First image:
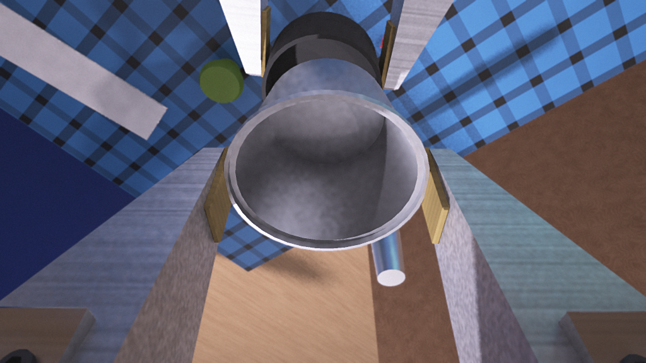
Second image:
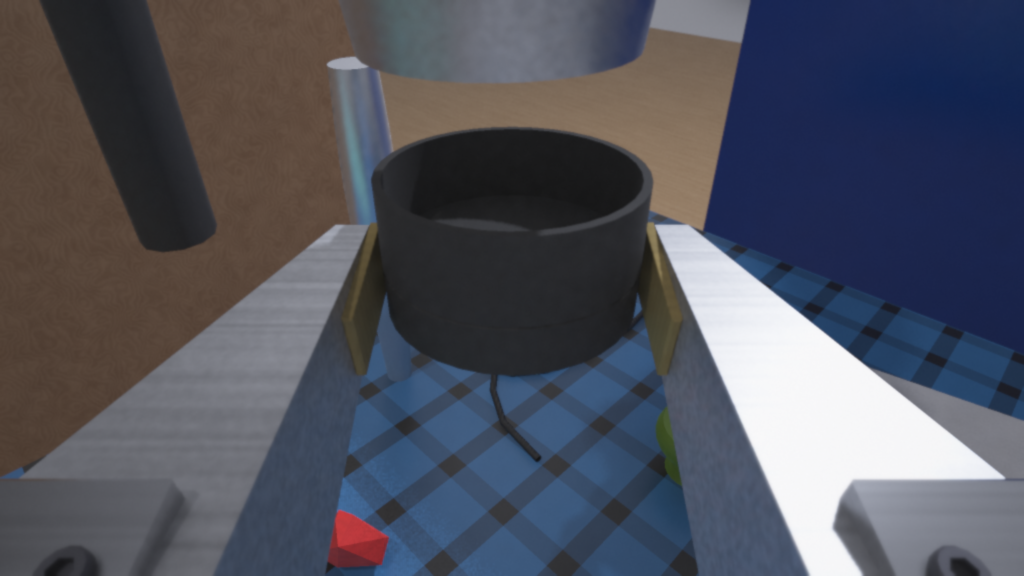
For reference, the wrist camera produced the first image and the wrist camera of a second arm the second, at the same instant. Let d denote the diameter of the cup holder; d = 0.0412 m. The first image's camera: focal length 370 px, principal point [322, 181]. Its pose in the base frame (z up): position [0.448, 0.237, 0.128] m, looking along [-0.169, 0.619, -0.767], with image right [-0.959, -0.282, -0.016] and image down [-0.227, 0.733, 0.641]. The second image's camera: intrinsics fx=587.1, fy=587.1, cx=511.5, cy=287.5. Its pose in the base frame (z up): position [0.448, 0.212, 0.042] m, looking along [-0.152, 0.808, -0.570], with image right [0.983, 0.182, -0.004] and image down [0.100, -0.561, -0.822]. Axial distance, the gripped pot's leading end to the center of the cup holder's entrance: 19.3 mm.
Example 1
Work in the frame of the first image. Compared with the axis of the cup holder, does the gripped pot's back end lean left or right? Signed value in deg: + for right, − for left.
1
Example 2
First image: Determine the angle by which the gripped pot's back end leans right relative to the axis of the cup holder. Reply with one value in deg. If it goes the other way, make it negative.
1
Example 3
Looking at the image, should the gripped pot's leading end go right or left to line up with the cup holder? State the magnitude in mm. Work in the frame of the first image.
Left, 1.9 mm
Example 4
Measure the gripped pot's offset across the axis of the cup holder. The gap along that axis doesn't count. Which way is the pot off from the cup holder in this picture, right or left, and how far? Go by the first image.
Right, 1.9 mm
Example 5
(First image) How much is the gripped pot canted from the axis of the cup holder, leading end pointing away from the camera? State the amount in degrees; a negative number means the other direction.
1
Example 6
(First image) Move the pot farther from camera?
Yes
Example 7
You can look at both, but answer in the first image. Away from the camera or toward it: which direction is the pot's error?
Toward the camera.
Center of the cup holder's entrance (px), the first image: [321, 95]
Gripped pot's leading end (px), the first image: [326, 116]
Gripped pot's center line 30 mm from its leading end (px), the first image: [326, 176]
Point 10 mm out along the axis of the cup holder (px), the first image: [321, 109]
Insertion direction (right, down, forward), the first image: [0.03, -0.66, 0.75]
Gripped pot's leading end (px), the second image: [499, 45]
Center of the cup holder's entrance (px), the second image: [512, 170]
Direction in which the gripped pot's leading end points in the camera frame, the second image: [0.01, 0.83, 0.56]
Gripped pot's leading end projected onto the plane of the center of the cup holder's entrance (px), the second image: [500, 177]
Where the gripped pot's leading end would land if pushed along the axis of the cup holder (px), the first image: [327, 88]
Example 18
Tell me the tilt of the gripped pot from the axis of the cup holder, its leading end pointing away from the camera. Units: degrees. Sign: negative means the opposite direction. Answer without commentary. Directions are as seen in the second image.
1
